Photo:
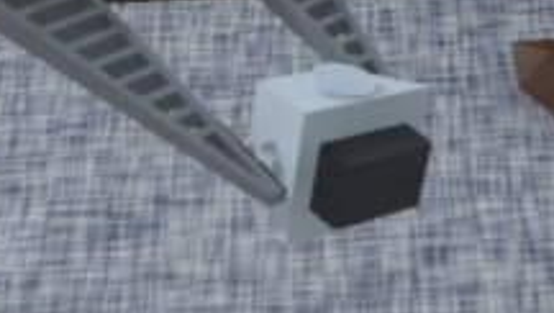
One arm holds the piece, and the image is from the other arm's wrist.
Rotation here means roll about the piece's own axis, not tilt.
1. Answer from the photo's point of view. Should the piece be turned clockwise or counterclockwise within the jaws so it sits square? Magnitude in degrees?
counterclockwise, 13 degrees
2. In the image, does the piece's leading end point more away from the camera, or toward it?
toward
